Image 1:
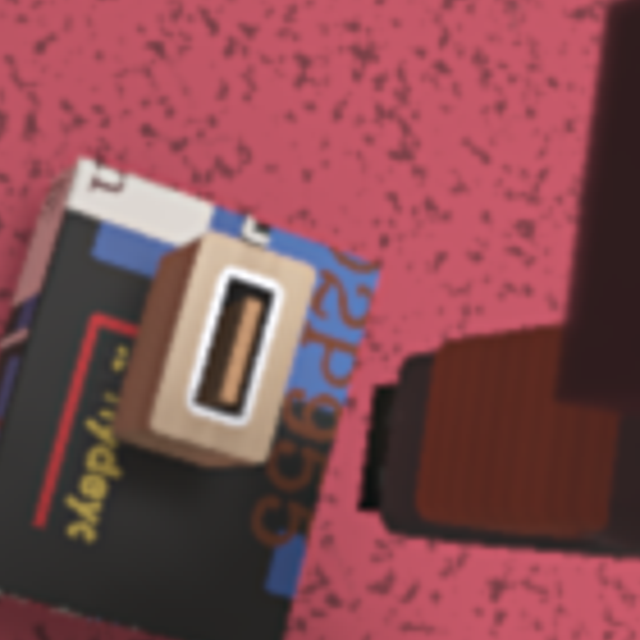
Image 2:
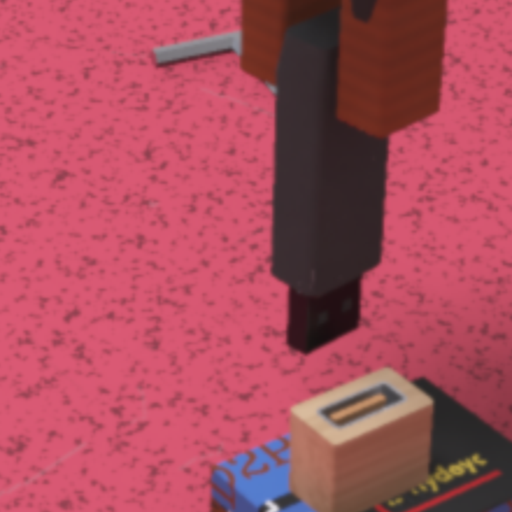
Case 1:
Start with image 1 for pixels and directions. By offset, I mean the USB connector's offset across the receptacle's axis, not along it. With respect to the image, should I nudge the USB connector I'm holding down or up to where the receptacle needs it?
up

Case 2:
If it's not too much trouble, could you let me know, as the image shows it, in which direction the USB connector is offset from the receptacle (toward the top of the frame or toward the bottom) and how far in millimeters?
Toward the bottom of the frame, 11.8 mm

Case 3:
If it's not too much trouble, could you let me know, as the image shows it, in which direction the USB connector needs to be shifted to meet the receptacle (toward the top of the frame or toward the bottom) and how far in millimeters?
Toward the top of the frame, 11.8 mm

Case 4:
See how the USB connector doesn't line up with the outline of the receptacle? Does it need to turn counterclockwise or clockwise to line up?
clockwise

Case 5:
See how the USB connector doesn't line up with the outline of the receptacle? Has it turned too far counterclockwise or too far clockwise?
counterclockwise

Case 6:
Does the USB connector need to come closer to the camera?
Yes.

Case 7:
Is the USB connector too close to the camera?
No.
